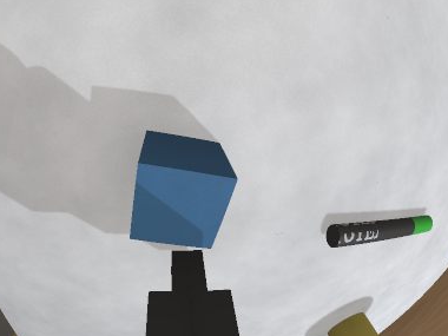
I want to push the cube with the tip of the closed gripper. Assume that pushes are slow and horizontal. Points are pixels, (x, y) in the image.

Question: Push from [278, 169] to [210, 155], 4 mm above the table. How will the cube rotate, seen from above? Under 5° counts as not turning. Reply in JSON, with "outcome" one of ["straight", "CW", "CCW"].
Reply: {"outcome": "CCW"}
